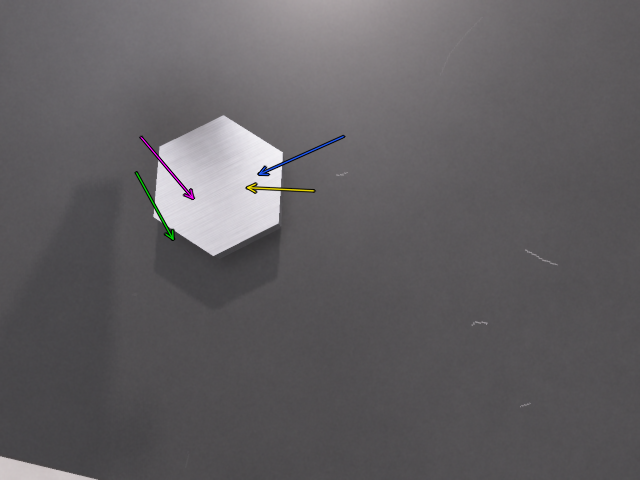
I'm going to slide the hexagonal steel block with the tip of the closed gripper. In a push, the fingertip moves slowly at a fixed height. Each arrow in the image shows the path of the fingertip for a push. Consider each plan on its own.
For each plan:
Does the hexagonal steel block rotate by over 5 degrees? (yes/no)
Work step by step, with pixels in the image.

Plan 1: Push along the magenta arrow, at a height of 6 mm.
Center of mass: (221, 188)
Path: (141, 137) to (192, 198)
Looking along the push, its line passes 15 mm right of the center of mass.
Pushing on the right turns it counterclockwise.
Answer: yes

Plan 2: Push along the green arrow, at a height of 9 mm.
Center of mass: (221, 188)
Path: (136, 172) to (173, 239)
Looking along the push, its line passes 35 mm right of the center of mass.
Pushing on the right turns it counterclockwise.
Answer: yes
